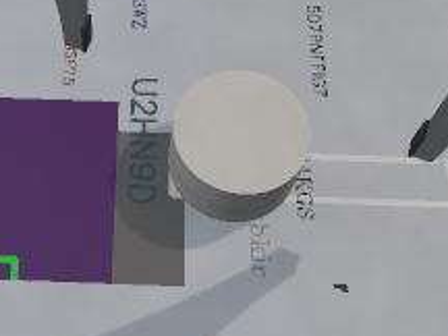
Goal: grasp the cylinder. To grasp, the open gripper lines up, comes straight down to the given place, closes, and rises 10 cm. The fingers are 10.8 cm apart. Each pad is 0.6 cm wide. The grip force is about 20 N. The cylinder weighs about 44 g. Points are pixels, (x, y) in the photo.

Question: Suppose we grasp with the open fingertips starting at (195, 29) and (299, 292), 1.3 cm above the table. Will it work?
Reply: Yes.
